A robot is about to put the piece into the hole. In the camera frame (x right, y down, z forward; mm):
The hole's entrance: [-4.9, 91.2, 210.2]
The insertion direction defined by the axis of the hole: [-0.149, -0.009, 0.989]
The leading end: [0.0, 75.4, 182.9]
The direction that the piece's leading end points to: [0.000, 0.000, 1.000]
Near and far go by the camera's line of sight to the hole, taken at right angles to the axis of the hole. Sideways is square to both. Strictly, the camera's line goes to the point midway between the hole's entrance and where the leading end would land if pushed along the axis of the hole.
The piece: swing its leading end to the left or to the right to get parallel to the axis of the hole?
left

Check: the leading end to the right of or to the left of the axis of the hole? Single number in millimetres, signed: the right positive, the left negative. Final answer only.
5.6

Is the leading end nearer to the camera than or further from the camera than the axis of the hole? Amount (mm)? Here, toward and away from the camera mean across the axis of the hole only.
15.1 mm nearer

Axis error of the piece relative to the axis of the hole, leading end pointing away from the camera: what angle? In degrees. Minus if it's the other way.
3
